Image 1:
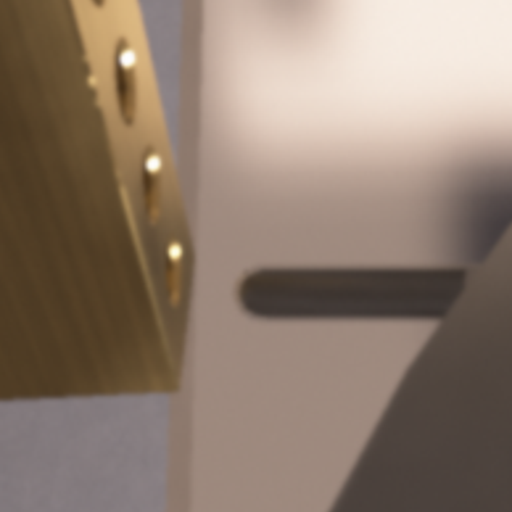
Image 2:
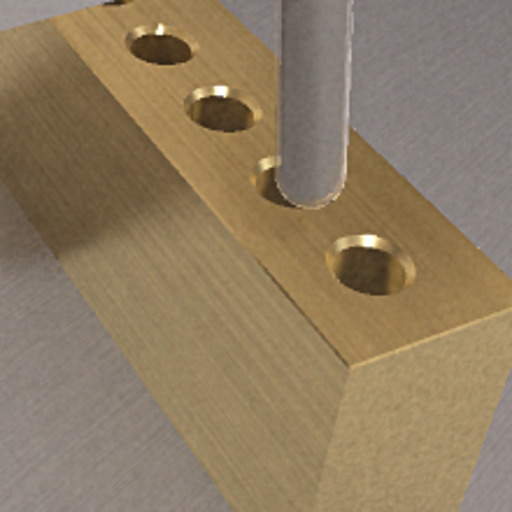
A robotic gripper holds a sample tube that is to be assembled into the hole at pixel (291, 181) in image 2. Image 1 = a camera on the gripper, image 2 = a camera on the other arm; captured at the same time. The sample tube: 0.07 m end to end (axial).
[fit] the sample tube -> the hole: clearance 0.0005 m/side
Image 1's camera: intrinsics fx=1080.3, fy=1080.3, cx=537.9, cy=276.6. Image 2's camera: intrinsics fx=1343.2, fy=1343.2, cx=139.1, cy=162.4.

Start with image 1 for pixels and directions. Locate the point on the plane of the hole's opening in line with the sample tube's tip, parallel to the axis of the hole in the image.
[163, 295]
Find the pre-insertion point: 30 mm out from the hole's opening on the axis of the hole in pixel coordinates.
[365, 179]
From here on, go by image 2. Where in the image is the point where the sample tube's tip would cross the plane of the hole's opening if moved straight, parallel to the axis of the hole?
[296, 263]
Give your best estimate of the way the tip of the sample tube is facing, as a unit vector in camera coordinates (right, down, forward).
[0.06, 0.80, 0.60]
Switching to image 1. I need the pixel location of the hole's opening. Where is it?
[151, 184]
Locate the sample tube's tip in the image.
[235, 293]
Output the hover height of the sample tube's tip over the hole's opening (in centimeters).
1.03
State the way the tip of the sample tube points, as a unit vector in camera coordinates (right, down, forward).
[-1.00, 0.00, 0.00]
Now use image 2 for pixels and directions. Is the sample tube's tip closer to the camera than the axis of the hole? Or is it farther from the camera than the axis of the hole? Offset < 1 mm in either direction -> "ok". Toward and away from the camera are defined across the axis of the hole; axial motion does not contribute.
Closer
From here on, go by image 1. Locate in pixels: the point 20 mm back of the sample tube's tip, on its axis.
[370, 293]
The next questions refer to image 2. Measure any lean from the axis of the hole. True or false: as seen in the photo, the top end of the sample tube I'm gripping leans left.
True
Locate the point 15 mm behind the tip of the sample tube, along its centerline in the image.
[312, 99]
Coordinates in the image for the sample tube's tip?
[309, 200]
